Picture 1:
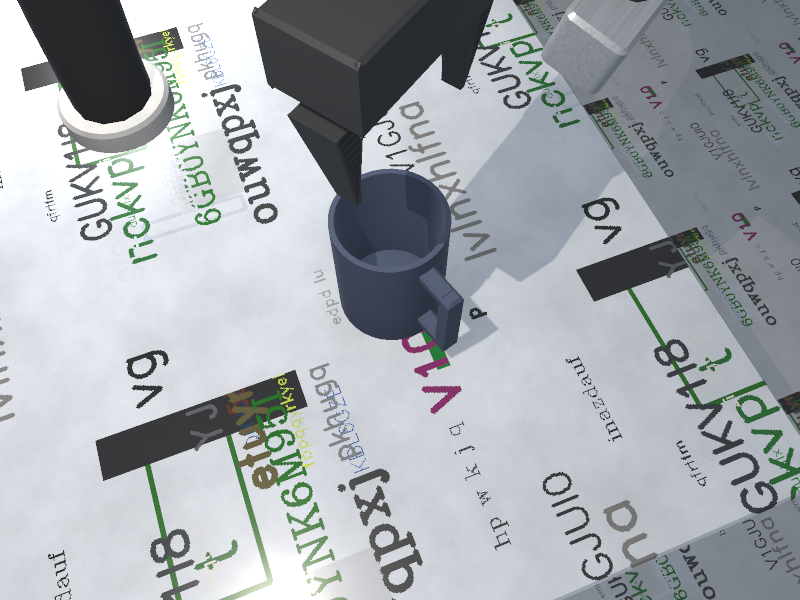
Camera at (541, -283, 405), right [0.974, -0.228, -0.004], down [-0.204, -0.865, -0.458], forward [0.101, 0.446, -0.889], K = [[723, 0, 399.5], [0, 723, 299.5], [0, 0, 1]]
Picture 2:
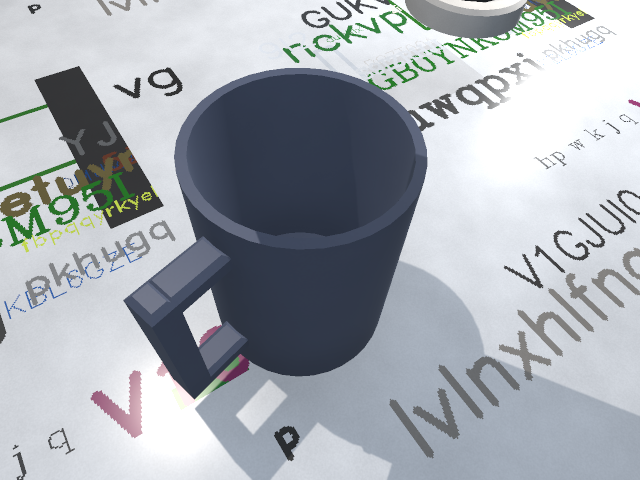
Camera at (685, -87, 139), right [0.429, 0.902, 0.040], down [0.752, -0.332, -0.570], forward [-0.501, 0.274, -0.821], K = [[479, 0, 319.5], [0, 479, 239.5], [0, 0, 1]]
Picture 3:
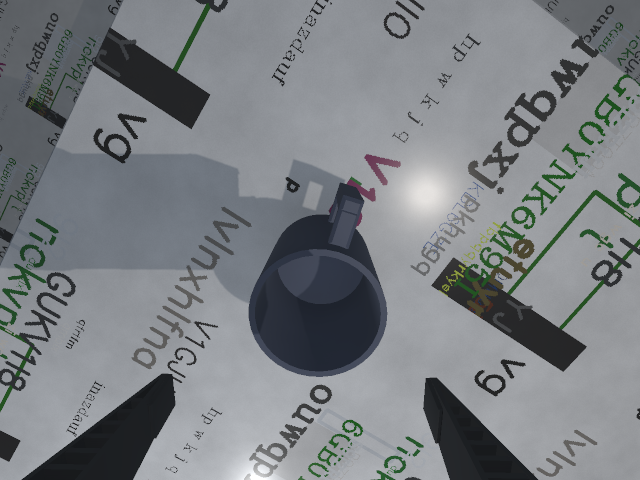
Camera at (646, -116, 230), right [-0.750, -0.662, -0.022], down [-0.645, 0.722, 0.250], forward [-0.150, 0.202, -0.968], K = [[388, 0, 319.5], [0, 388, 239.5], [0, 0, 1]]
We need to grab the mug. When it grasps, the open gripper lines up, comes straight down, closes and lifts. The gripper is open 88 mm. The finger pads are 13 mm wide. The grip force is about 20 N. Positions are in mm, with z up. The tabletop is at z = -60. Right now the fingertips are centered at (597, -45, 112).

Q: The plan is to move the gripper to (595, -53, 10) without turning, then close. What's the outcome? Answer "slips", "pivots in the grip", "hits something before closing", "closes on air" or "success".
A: success
